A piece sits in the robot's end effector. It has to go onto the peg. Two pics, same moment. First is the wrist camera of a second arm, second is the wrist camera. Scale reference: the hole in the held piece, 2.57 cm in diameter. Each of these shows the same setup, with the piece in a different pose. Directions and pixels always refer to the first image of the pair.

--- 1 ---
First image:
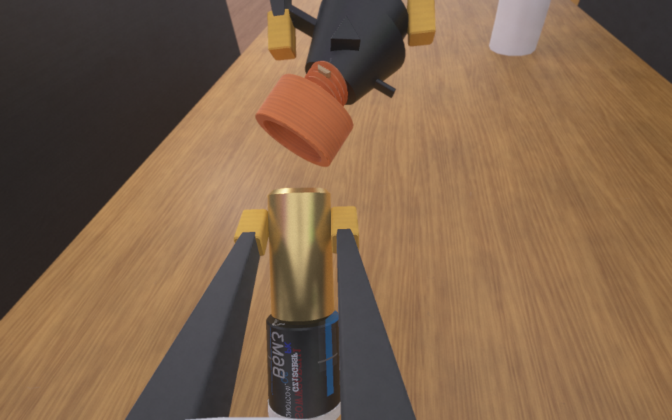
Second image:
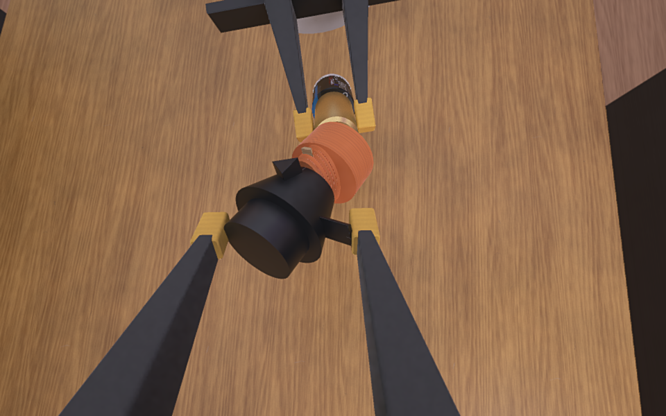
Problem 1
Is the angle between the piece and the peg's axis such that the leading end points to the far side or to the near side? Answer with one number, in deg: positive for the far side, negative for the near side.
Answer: -3

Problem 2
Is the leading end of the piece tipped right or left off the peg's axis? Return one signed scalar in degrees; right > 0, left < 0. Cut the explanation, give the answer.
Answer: -34

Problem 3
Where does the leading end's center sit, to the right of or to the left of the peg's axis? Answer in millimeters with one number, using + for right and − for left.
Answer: -1.9
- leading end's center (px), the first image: (292, 142)
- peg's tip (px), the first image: (299, 189)
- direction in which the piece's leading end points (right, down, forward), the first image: [-0.52, 0.84, -0.12]
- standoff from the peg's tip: 17.9 mm

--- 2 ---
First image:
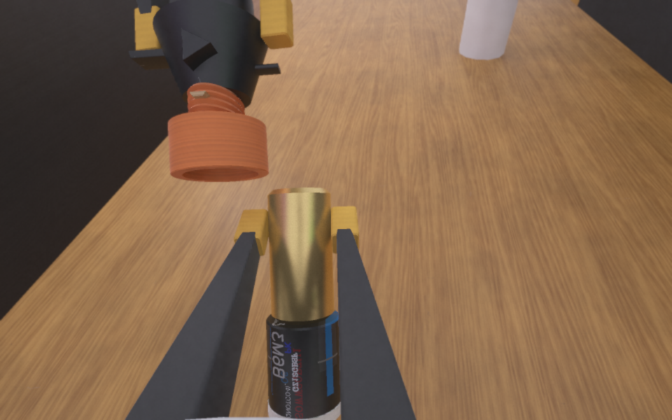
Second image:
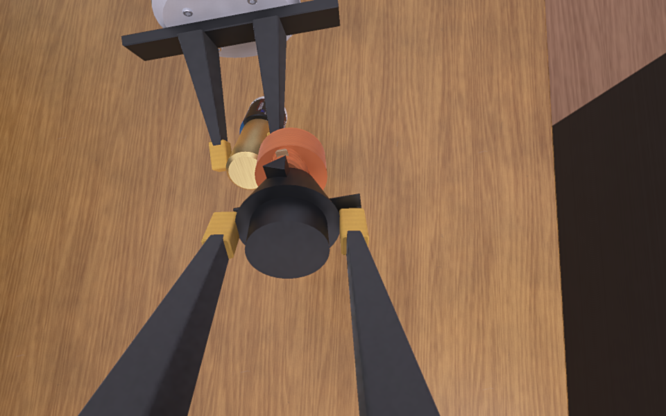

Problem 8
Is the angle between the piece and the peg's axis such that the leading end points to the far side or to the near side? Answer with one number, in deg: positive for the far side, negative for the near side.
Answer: -3

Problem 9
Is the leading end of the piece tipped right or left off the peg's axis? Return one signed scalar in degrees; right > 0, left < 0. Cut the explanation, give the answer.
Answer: 1

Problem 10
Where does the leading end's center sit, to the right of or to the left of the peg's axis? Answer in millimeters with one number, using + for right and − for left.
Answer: -27.5
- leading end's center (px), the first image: (221, 175)
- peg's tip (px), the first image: (299, 189)
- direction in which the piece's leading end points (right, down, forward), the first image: [0.07, 1.00, -0.05]
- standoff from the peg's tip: 5.5 mm

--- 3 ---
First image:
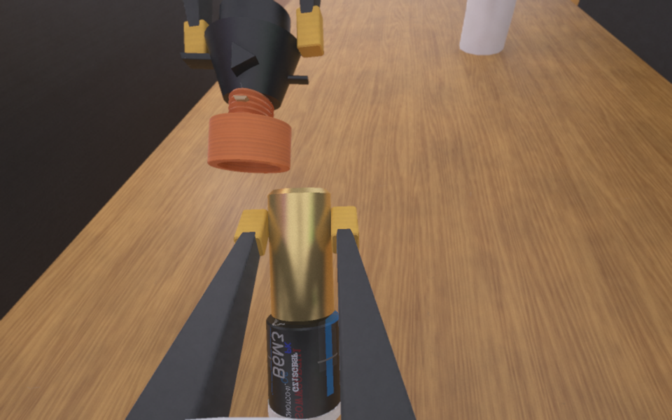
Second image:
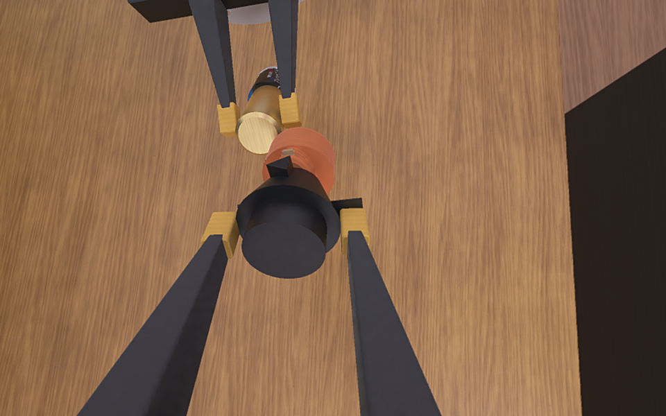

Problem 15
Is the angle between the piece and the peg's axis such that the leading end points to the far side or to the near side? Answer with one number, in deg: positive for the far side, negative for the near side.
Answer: -1

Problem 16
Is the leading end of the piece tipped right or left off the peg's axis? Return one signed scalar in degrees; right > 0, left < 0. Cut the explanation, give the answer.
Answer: -4

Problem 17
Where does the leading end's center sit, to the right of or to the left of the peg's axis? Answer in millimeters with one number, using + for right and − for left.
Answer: -18.8
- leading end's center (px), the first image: (250, 167)
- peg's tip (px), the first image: (299, 189)
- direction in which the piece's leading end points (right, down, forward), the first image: [-0.03, 1.00, -0.04]
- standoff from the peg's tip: 10.6 mm

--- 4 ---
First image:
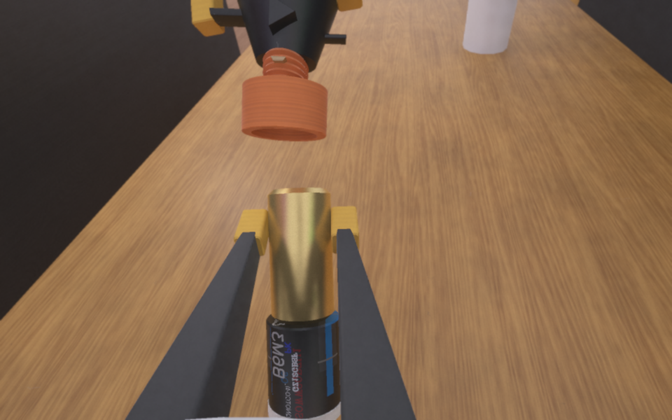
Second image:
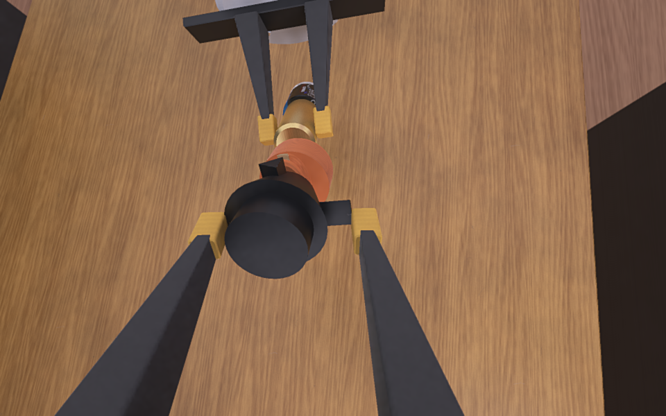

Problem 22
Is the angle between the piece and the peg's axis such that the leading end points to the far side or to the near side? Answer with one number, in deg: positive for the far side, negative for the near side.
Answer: 4

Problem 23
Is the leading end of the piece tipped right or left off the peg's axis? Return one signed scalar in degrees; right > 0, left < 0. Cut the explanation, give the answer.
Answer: -3

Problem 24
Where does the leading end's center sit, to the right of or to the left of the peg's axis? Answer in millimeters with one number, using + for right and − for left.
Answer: -4.9
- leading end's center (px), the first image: (284, 135)
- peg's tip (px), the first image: (299, 189)
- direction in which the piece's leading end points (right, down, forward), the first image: [-0.04, 1.00, 0.06]
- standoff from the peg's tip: 22.1 mm

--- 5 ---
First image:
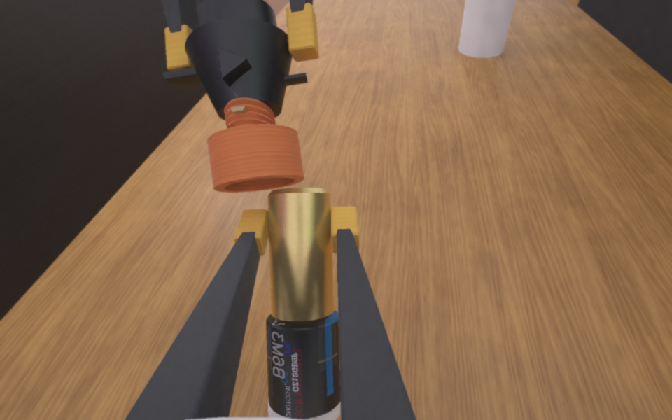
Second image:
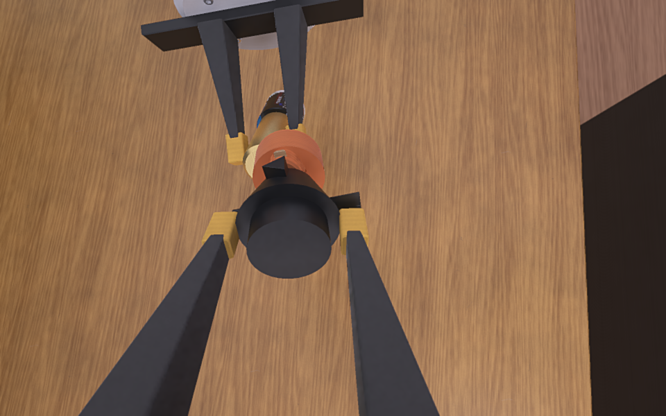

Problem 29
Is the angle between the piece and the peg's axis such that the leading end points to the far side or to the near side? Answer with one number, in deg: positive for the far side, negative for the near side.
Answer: -3

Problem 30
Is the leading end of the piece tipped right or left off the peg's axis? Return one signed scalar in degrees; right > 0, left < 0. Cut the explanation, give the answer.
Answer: 6

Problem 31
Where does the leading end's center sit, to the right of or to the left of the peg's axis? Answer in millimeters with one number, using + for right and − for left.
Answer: -14.2
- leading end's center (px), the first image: (260, 184)
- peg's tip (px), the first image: (299, 189)
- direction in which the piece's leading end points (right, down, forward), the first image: [0.15, 0.99, -0.04]
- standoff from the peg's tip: 2.1 mm
